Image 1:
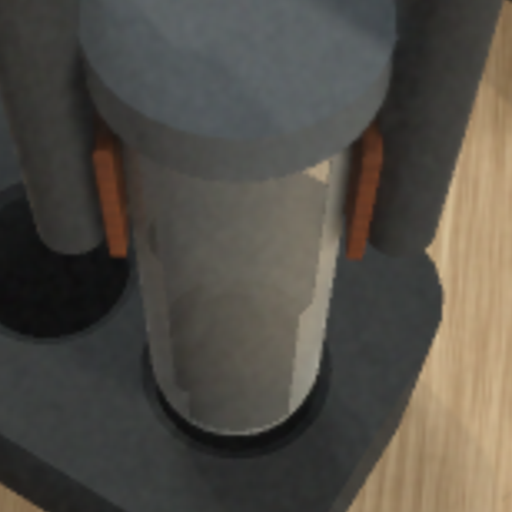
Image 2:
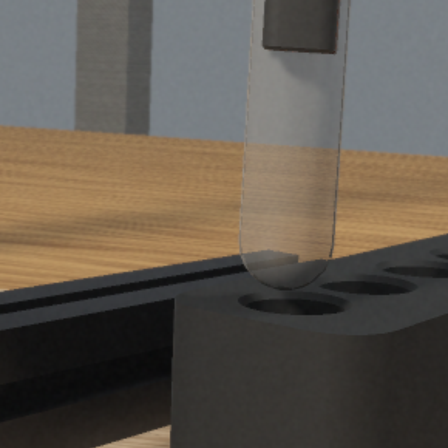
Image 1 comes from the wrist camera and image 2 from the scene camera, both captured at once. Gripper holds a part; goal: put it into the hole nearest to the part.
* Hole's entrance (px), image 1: [236, 367]
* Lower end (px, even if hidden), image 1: [235, 379]
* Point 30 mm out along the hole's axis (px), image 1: [240, 270]
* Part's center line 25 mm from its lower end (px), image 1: [236, 296]
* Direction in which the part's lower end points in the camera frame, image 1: [0.04, 0.21, 0.98]
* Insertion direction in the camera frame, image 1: [0.03, 0.19, 0.98]
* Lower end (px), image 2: [283, 288]
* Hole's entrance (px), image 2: [295, 302]
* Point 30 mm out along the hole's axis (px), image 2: [301, 156]
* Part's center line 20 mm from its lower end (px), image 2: [289, 191]
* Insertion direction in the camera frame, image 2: [-0.04, 0.99, 0.13]
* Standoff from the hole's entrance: 3 mm
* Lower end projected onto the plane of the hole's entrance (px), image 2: [282, 301]
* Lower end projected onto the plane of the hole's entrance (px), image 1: [234, 386]
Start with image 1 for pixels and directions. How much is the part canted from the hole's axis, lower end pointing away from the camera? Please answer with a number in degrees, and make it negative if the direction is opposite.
-1
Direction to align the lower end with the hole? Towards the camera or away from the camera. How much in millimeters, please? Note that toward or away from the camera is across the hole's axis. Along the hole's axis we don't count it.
3 mm away
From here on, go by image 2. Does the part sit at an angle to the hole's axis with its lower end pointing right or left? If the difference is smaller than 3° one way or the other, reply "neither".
neither
